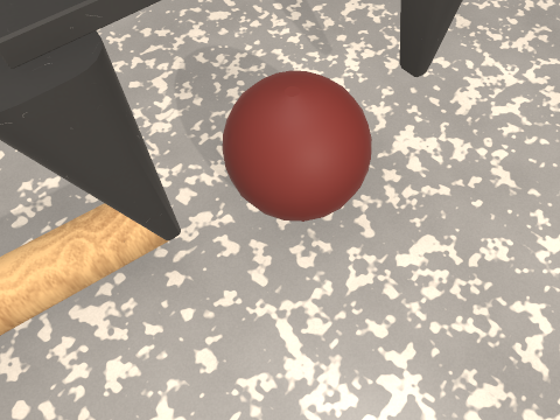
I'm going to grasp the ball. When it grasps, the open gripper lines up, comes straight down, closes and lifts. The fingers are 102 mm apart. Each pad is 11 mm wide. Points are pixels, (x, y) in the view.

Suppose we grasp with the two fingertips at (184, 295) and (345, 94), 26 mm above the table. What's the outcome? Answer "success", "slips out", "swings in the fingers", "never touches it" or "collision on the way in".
success
